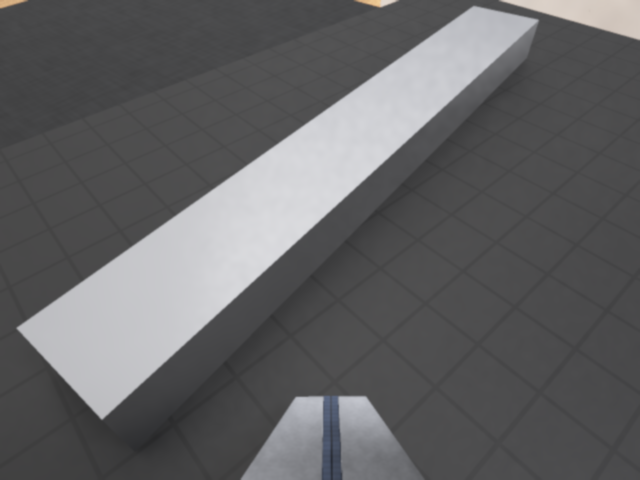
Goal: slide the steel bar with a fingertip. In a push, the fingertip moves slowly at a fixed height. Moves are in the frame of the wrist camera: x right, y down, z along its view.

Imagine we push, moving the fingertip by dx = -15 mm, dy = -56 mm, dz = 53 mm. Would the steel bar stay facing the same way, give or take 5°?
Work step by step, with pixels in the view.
The push goes from (330, 405) to (286, 195).
In the view, it goes mostly up.
The center of mass is at (371, 140). Projected to the push's height, it's at (371, 145).
The push's line passes left of the center of mass.
Pushing up, left of the center of mass, turns it clockwise.
Answer: No.

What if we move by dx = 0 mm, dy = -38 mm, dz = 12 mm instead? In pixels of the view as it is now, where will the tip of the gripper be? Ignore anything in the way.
(329, 247)

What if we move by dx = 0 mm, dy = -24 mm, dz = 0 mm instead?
(330, 305)

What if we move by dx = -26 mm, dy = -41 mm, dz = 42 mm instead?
(250, 237)

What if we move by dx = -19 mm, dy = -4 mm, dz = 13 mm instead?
(259, 370)
